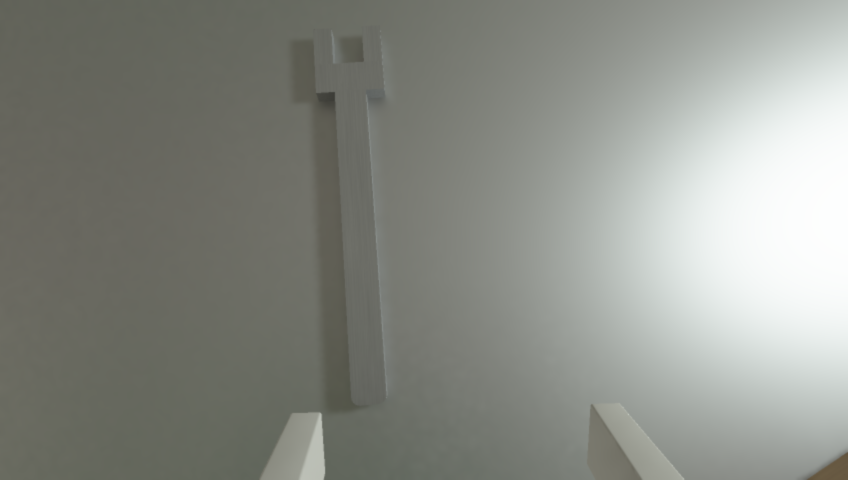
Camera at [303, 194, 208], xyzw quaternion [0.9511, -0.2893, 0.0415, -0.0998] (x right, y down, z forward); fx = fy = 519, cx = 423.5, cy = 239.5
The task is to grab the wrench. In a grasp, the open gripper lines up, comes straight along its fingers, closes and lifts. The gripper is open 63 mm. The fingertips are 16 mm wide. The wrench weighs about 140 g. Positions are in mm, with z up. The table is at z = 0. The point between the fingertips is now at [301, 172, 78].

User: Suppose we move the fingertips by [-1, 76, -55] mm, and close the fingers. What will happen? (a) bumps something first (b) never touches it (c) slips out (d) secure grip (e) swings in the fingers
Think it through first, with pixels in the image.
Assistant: Open fingertips: [236, 234] and [410, 230]
Their height above the table: 23 mm
Way in: clear.
Between the pads: nothing. They close 14 mm short of it.
Answer: b

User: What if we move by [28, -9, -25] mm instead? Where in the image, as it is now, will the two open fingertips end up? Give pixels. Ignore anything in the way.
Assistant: [438, 399] and [655, 392]

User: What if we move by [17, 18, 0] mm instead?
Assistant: [343, 337] and [597, 330]

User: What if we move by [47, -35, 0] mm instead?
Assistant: [571, 456] and [832, 447]
